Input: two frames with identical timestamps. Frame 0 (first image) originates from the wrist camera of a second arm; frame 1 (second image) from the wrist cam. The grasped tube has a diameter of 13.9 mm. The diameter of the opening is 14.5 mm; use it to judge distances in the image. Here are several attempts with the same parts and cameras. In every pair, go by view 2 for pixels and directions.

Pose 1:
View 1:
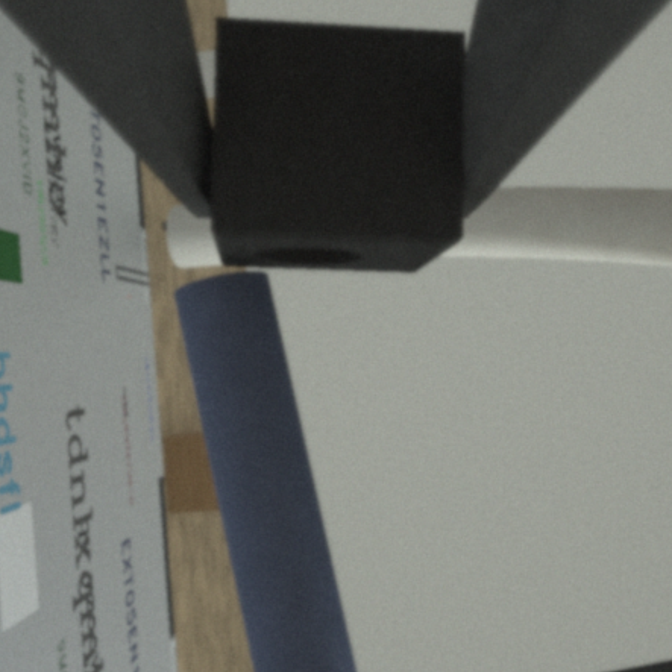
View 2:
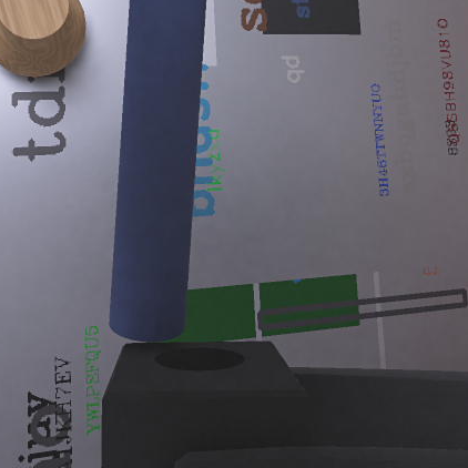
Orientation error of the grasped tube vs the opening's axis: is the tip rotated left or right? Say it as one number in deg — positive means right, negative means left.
-4.5
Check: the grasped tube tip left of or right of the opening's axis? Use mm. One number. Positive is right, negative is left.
-8.9
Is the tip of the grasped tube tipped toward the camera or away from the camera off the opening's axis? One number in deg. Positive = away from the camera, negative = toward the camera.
13.7
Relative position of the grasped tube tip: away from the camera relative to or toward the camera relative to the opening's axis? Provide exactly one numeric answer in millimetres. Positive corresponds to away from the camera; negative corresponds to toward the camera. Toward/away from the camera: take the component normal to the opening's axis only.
12.2

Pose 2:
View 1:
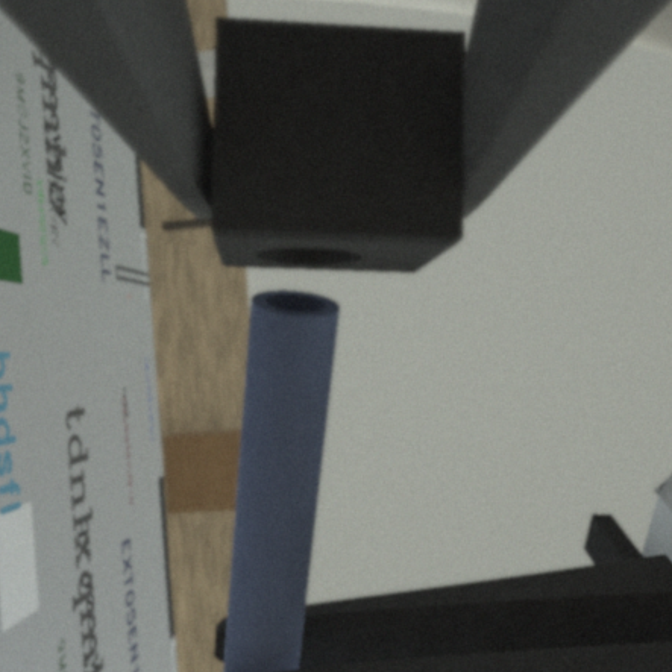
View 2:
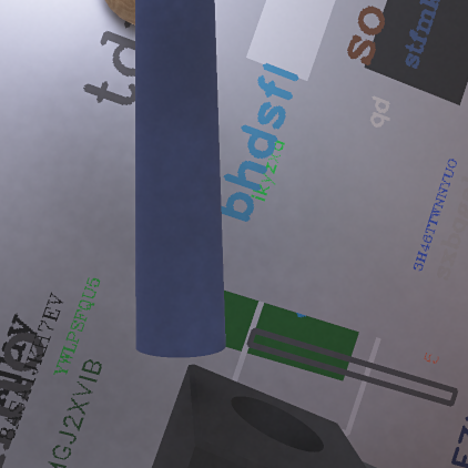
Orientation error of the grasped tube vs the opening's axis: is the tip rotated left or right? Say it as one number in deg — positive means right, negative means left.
22.3
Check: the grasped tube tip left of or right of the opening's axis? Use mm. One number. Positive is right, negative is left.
-17.0
